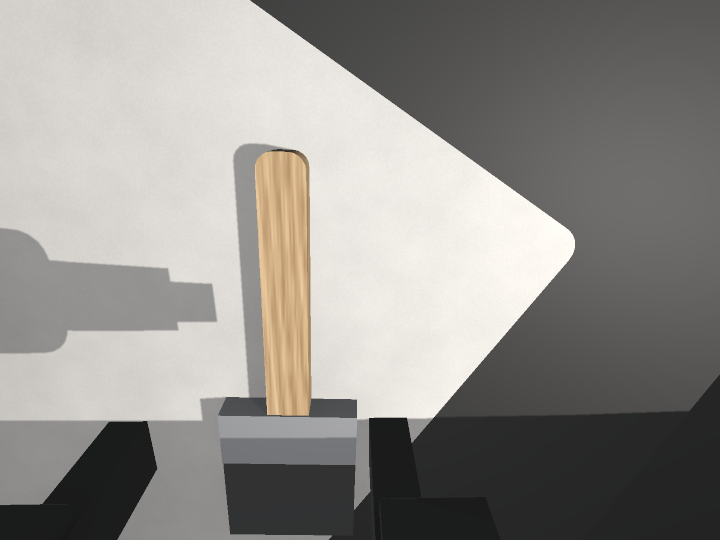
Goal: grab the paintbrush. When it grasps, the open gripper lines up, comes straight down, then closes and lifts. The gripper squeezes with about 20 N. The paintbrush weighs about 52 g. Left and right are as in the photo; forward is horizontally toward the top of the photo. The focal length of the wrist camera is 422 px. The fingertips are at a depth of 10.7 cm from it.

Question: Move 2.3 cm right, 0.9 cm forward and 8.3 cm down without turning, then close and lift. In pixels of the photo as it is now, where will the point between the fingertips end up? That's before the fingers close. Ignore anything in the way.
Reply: (353, 284)

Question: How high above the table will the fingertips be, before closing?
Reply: -0.6 cm

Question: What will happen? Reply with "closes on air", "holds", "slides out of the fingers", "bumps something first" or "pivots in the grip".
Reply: bumps something first

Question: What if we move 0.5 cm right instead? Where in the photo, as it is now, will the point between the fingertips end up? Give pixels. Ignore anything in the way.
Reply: (281, 439)

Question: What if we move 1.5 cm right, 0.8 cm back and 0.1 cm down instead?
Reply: (323, 460)

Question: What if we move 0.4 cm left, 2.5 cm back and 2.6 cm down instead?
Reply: (273, 444)

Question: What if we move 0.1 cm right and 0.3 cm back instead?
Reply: (268, 449)
